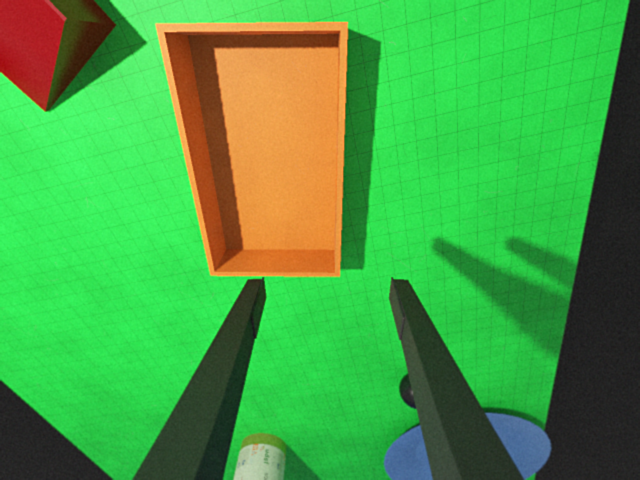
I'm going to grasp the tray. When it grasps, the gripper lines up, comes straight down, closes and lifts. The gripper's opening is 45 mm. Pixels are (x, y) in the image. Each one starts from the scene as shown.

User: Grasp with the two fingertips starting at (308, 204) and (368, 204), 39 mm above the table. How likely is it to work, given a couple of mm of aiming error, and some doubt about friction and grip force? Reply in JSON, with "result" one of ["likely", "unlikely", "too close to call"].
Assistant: {"result": "too close to call"}

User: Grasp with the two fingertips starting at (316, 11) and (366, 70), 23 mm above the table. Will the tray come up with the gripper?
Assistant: No.

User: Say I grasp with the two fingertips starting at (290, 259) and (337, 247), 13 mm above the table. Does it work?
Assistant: No.
